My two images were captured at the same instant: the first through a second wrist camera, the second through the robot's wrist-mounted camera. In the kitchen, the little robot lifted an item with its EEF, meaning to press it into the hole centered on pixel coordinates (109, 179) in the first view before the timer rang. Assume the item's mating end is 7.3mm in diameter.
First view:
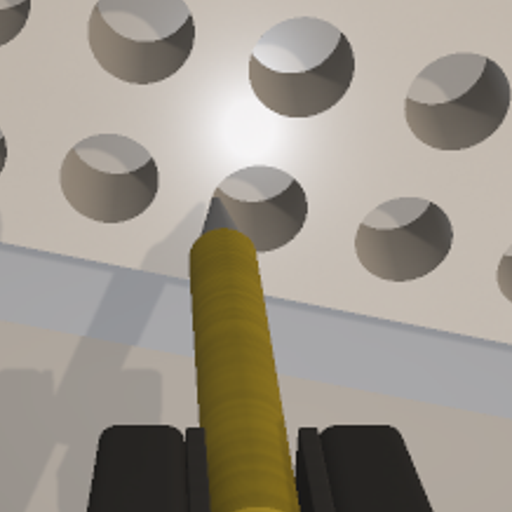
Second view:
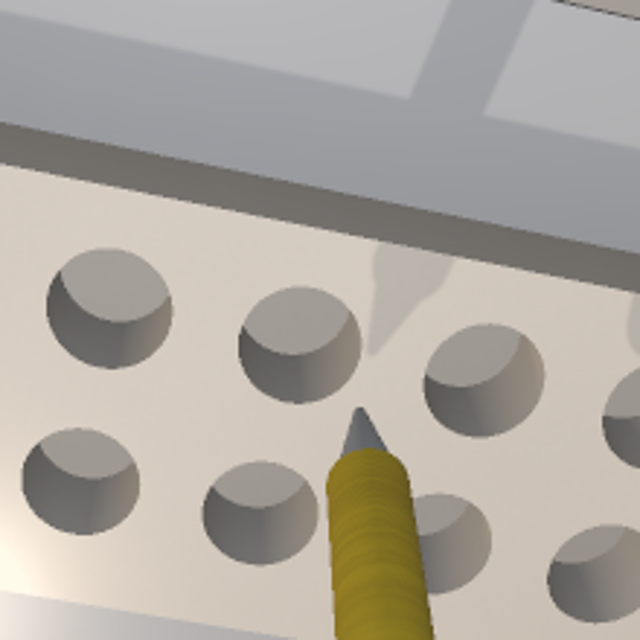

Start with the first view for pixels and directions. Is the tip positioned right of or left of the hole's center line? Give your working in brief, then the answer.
Tip at (216, 201), hole at (109, 179)
Gap along the axis ≈ 7.7 mm
Pushed straight in, it lands at (215, 177)
Its miss has a component of 105.7 px right
Scale that way ≈ 6.63 px/mm
Offset = 105.7 / 6.63 = 15.9 mm
Answer: right

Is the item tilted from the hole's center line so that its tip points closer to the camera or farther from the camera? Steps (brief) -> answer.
If it were straight, the item would be seen about 28° from end-on
It's seen about 25° from end-on
Its rear end leans 28 - 25 = 3° closer to the camera, so its tip points farther from the camera
Answer: farther

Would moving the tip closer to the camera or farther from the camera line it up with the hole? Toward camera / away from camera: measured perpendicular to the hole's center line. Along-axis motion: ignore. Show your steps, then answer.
The first view: tip at (216, 201), hole at (109, 179)
The second view: tip at (359, 412), hole at (484, 381)
Let g be the gap along the axis, d the offset away from the first view's camera, and s the offset to the right in the first view
s ≈ 15.9 mm
In the first view it looks 1.2 mm out along the axis: 0.46 g + 0.89 d - 0.08 s = 1.2
In the second view it looks -2.4 mm out along the axis: 0.41 g - 0.82 d - 0.4 s = -2.4
Solving: g = 7.5 mm, d = -1.1 mm
Answer: farther
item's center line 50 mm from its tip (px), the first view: (238, 395)
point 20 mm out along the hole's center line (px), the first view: (101, 245)
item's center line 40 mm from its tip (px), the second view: (380, 597)
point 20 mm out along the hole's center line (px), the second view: (511, 449)
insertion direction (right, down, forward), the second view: [-0.03, -0.49, 0.87]
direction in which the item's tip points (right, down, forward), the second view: [0.00, -0.54, 0.84]
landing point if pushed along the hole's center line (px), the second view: (354, 387)

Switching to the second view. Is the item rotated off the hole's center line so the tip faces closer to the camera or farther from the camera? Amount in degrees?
closer, 2°

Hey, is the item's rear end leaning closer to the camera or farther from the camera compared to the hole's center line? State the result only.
farther
